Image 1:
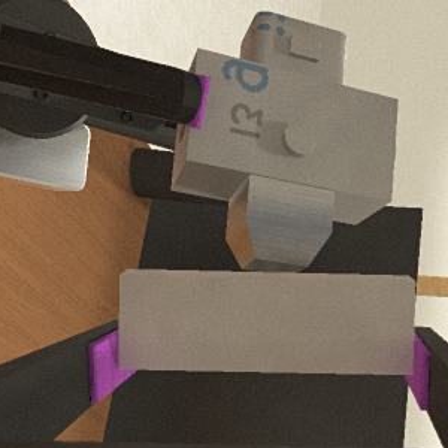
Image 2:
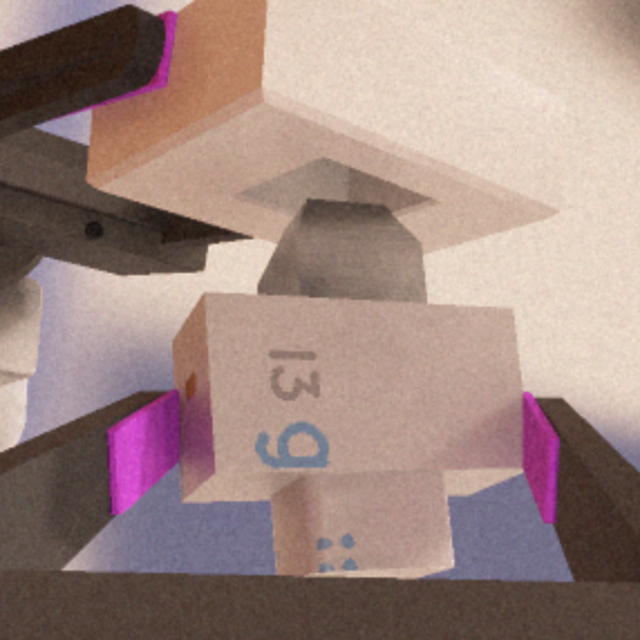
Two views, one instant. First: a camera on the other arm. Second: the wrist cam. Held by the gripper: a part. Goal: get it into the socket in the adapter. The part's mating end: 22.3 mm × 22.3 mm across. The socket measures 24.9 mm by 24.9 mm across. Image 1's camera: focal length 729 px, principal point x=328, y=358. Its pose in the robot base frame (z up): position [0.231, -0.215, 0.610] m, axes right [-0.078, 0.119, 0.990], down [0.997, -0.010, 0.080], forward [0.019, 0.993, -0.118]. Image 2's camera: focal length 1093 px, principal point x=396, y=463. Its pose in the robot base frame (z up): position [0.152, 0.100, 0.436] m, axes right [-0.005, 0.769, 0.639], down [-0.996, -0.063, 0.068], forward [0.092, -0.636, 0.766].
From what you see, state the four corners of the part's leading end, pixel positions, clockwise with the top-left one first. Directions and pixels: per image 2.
x=307, y=198, x=384, y=205, x=355, y=237, x=283, y=231
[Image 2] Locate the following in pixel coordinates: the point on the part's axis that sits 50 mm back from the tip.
x=357, y=500
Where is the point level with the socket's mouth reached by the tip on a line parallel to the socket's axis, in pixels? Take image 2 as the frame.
x=334, y=199
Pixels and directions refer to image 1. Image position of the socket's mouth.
x=274, y=281
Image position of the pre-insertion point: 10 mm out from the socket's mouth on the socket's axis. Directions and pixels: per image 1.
x=275, y=242
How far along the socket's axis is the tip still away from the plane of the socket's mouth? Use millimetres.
3.4 mm
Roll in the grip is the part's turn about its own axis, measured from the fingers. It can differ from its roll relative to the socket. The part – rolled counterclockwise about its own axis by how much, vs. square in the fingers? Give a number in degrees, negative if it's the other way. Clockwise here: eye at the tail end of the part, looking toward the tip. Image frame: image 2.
-24
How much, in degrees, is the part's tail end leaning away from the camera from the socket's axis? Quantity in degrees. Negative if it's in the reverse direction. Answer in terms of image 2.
-5
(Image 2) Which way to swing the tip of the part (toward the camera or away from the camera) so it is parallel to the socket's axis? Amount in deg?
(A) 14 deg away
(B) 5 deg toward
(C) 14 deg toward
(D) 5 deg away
B
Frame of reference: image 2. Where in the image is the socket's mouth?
x=335, y=199
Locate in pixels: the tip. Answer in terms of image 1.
x=274, y=268
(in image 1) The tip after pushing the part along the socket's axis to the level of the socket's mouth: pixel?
x=273, y=281
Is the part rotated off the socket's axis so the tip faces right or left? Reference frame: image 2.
Left
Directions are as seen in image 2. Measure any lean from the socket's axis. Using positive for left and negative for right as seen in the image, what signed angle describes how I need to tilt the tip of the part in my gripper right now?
-8°
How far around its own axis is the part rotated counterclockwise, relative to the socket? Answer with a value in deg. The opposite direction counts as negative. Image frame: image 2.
19
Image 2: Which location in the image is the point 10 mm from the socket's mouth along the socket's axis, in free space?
x=332, y=254
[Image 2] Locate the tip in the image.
x=333, y=218
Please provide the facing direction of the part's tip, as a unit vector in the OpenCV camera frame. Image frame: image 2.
[-0.09, -0.98, 0.19]
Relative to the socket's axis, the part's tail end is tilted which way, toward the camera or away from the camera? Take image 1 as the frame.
Away
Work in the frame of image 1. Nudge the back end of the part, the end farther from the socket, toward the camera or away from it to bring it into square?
Toward the camera
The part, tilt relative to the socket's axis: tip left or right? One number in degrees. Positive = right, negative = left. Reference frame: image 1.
-4
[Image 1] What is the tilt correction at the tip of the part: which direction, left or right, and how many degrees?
Right, 4°
